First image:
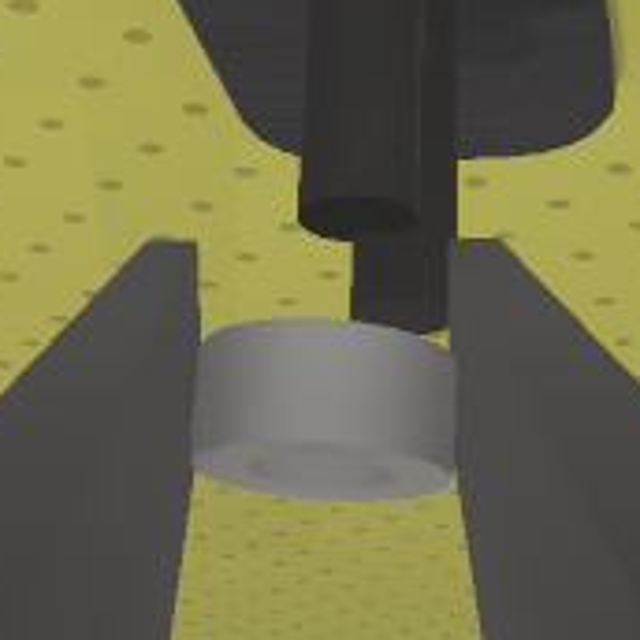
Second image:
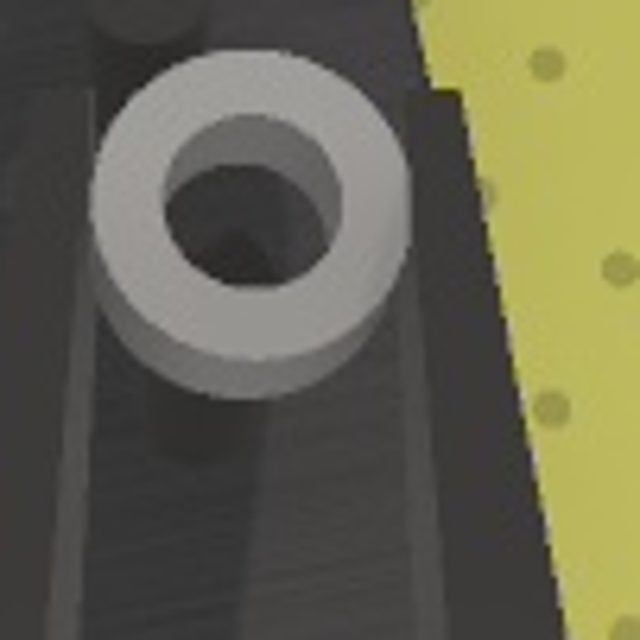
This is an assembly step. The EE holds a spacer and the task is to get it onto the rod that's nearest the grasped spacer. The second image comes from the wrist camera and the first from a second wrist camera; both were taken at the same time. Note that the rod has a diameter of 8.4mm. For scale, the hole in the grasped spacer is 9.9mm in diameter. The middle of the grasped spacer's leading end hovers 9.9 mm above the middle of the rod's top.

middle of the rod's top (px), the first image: (357, 220)
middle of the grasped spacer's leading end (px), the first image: (329, 355)
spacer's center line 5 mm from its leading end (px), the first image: (323, 427)
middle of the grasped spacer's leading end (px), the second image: (241, 246)
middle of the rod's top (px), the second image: (207, 291)
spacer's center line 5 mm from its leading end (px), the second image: (248, 218)
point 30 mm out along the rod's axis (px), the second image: (223, 144)
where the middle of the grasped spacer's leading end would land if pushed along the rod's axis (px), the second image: (235, 290)
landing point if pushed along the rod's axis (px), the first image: (333, 219)

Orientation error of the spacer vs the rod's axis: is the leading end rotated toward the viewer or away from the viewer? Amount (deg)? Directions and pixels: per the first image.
toward, 2.8°

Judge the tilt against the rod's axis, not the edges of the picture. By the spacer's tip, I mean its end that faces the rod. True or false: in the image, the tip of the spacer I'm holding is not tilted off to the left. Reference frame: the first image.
True

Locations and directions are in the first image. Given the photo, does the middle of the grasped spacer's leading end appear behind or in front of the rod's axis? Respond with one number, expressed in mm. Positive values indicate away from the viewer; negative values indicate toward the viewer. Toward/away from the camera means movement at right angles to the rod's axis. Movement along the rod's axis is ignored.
0.1

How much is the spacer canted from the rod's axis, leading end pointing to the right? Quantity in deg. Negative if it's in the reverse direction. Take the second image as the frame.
-2.3

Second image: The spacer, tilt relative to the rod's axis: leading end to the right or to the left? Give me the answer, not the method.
left
